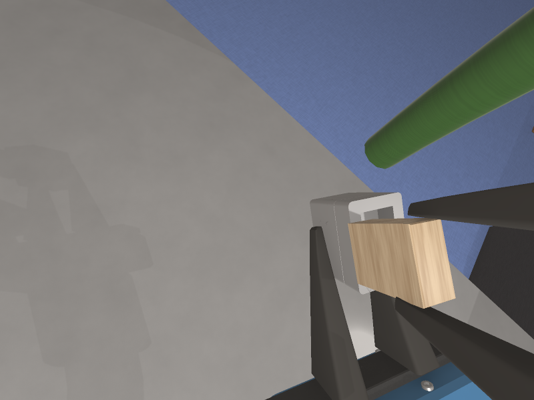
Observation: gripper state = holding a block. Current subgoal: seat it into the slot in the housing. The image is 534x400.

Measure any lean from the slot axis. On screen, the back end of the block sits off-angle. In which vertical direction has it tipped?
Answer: Up
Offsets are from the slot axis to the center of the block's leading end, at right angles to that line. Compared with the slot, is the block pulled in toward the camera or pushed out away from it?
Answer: Pulled in
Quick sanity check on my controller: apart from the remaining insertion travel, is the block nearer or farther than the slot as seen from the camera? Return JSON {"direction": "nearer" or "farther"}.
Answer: {"direction": "nearer"}
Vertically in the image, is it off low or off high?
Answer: Low
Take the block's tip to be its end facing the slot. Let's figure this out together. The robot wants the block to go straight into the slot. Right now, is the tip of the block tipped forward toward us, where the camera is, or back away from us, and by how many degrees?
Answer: Back away from us, 3 degrees.
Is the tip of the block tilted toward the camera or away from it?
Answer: away
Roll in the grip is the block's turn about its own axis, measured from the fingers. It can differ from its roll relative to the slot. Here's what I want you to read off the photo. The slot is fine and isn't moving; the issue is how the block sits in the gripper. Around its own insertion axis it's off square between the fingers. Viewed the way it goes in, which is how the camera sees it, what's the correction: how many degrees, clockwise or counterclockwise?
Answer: 16 degrees clockwise
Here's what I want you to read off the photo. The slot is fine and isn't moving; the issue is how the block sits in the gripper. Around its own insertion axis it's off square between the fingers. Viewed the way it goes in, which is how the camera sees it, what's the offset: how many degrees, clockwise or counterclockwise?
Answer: 16 degrees counterclockwise
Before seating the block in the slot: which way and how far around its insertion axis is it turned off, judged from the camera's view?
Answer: clockwise 2°
